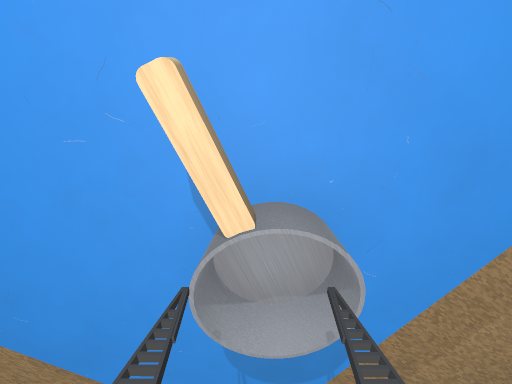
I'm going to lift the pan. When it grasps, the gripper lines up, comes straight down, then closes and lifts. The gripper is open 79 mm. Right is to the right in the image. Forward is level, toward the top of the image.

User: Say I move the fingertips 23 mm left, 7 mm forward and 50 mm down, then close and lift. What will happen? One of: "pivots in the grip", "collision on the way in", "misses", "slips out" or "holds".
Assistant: pivots in the grip
